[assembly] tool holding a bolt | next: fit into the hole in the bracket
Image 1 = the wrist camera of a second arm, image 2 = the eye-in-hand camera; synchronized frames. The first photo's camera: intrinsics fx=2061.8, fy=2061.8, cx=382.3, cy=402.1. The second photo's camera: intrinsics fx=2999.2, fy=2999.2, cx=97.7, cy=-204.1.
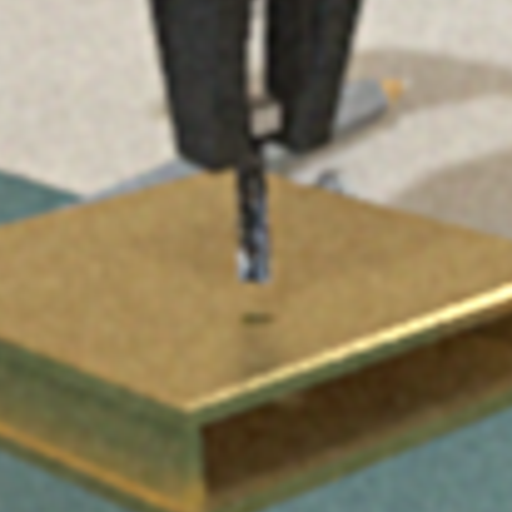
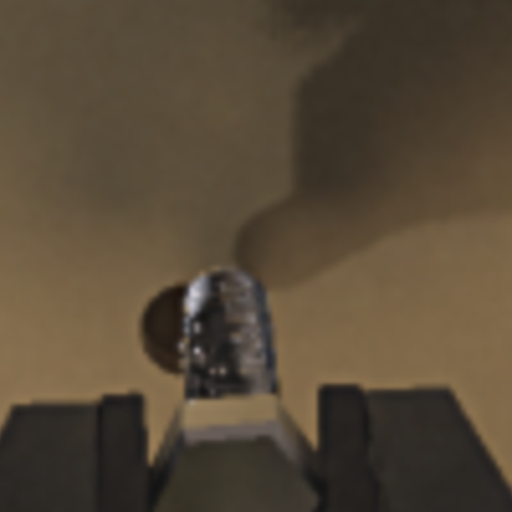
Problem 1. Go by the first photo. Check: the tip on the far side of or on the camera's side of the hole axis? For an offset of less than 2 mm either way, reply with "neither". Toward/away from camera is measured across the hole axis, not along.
Far side
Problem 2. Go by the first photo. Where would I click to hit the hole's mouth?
(257, 319)
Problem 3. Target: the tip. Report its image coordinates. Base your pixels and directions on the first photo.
(255, 280)
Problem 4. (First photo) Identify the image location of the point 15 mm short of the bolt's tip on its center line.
(250, 179)
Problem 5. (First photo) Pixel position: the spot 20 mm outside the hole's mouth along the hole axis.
(251, 184)
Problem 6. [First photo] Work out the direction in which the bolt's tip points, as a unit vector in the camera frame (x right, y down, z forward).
[0.02, 0.93, 0.37]
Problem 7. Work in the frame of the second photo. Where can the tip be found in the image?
(227, 308)
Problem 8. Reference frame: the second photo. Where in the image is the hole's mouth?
(188, 330)
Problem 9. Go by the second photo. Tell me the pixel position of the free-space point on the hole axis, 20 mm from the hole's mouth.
(189, 472)
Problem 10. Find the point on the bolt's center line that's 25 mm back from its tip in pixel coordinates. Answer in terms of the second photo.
(235, 494)
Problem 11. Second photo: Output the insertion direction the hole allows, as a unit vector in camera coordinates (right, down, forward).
[0.03, -0.18, 0.98]
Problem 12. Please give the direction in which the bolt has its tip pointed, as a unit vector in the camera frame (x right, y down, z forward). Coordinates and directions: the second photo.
[0.03, -0.18, 0.98]
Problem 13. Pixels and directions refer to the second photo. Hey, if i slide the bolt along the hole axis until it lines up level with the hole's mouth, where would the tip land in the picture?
(225, 279)
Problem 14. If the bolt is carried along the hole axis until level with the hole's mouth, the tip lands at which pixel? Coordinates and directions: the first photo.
(256, 310)
